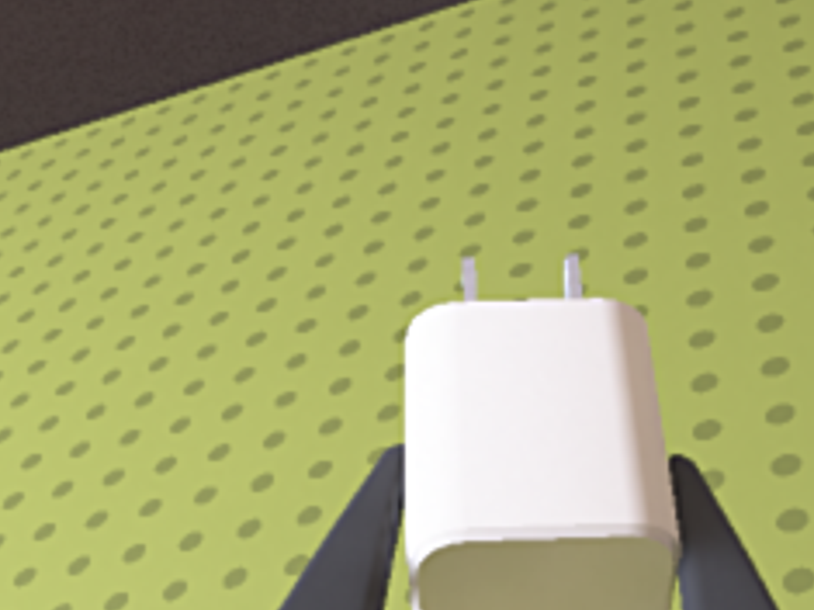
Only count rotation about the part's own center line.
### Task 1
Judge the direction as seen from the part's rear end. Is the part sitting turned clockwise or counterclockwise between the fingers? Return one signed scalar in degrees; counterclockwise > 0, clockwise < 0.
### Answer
0
